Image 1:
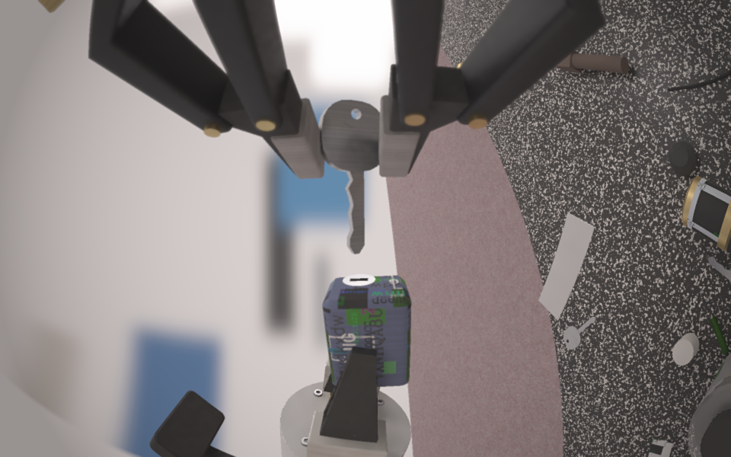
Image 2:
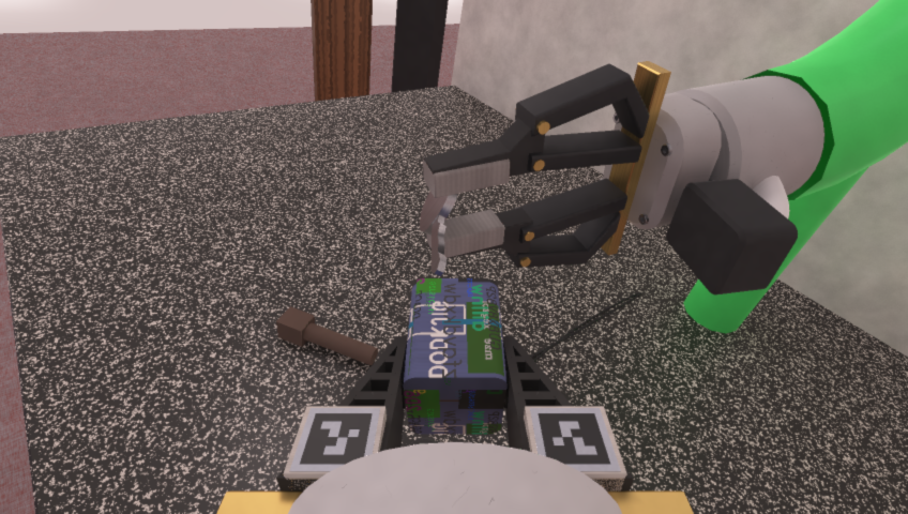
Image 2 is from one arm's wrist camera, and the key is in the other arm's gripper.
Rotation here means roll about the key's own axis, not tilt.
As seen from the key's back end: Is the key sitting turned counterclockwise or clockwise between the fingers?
Counterclockwise

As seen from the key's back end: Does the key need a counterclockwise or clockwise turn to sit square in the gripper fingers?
Clockwise

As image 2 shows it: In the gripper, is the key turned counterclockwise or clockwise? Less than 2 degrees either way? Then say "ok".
Clockwise

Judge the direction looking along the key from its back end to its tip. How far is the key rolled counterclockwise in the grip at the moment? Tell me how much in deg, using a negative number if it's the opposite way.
31

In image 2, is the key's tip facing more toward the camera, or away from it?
Toward
